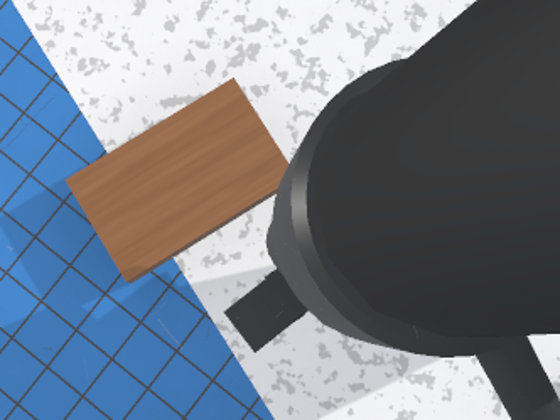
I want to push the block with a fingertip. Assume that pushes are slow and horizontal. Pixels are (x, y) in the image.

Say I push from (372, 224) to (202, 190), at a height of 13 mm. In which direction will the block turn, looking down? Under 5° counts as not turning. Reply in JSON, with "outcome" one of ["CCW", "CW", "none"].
{"outcome": "CCW"}
